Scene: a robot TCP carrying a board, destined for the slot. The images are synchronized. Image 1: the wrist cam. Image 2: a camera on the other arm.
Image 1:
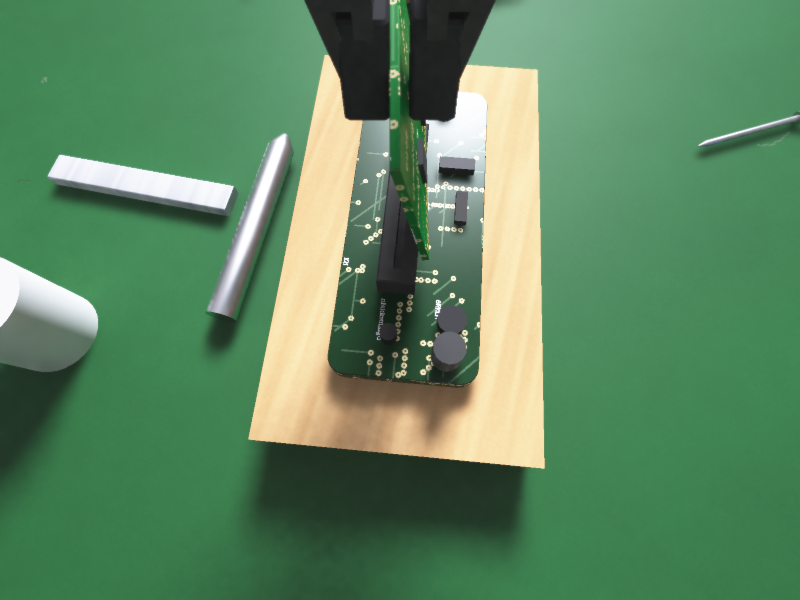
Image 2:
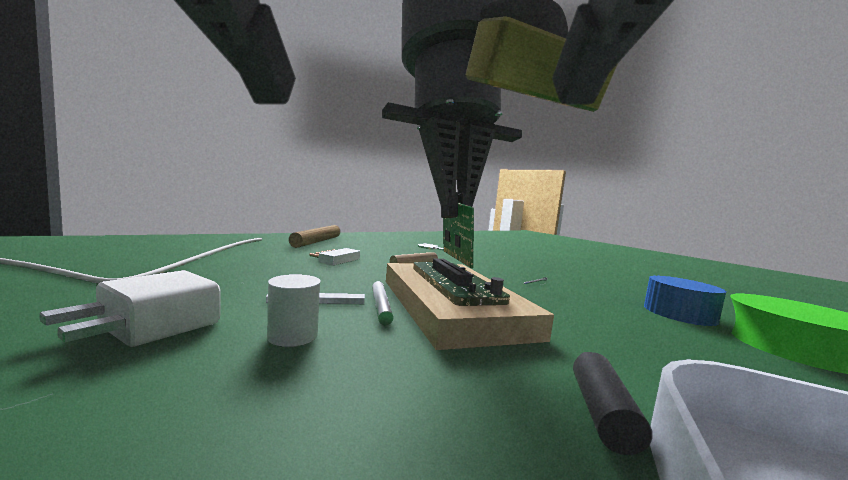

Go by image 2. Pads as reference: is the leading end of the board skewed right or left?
Right
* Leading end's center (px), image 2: [457, 259]
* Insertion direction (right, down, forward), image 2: [-0.09, 0.99, 0.14]
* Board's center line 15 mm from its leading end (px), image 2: [457, 237]
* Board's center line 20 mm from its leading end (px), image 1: [411, 131]

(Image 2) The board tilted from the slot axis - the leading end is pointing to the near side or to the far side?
Far side
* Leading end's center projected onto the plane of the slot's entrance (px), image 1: [423, 194]
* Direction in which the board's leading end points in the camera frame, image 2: [0.03, 0.96, 0.29]
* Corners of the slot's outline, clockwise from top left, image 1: [407, 132], [414, 132], [401, 268], [392, 268]

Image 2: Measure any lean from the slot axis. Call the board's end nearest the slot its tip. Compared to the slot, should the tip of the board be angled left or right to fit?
Left.
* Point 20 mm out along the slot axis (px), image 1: [405, 140]
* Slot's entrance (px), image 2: [451, 265]

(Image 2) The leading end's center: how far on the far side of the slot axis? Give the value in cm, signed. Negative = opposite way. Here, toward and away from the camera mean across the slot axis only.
0.28

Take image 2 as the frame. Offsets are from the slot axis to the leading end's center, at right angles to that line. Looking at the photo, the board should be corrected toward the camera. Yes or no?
Yes

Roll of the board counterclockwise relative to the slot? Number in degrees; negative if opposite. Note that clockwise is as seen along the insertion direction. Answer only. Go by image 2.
5

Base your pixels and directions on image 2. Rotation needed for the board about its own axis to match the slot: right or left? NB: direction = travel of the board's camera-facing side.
Left
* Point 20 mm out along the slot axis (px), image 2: [454, 236]
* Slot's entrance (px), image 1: [404, 196]
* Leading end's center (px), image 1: [424, 183]
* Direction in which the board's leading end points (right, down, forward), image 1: [0.17, 0.25, 0.95]
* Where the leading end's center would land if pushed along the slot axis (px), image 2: [456, 265]
